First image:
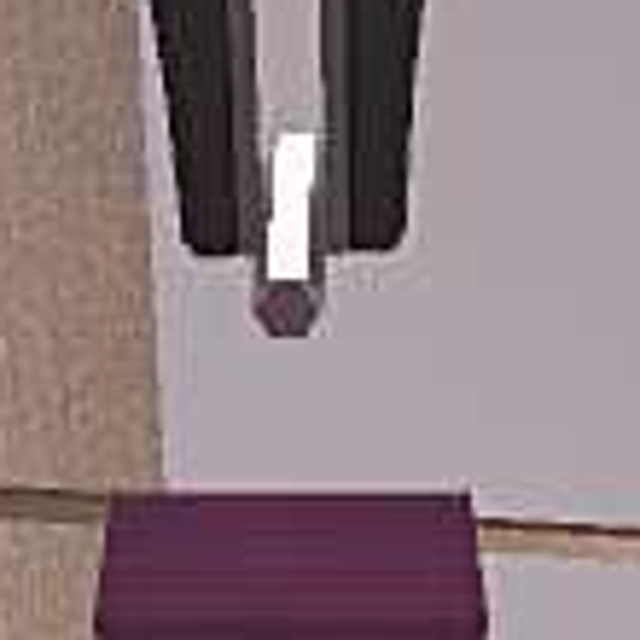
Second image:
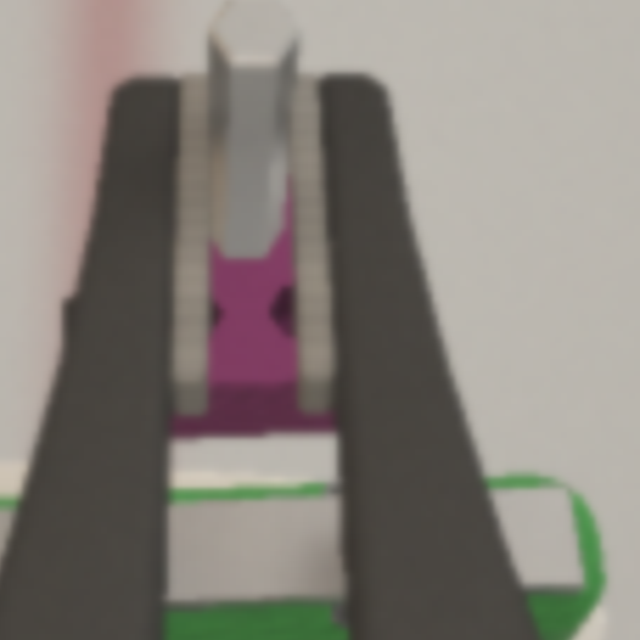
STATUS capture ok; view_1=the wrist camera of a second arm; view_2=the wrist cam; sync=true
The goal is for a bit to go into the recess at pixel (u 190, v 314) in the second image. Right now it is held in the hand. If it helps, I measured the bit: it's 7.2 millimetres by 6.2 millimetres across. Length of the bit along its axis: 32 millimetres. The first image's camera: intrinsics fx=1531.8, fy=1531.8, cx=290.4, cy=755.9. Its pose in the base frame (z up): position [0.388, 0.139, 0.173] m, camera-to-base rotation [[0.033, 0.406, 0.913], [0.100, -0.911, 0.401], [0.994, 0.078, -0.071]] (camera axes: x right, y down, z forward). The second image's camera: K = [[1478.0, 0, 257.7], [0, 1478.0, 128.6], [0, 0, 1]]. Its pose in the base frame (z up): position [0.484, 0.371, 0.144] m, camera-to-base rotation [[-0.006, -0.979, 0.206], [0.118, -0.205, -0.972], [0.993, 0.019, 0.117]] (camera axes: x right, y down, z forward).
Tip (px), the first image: (287, 312)
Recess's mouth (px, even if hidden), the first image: (215, 577)
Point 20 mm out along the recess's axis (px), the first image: (223, 443)
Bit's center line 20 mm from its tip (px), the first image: (293, 213)
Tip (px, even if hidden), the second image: (243, 231)
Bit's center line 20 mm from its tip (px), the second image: (249, 114)
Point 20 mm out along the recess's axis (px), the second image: (184, 228)
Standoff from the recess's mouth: 31.5 mm
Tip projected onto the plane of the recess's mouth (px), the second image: (245, 369)
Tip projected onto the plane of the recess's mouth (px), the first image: (286, 508)

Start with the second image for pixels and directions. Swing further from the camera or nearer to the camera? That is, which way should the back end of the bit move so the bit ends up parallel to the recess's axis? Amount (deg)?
1° further

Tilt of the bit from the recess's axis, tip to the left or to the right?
Left

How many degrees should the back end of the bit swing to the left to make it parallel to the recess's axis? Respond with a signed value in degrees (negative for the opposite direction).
2

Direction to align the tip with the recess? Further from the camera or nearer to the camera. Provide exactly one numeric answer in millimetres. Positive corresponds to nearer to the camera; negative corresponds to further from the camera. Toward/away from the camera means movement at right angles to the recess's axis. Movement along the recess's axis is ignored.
-7.1

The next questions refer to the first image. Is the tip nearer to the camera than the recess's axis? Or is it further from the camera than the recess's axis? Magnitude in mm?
7.2 mm nearer

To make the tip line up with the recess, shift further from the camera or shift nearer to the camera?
Further
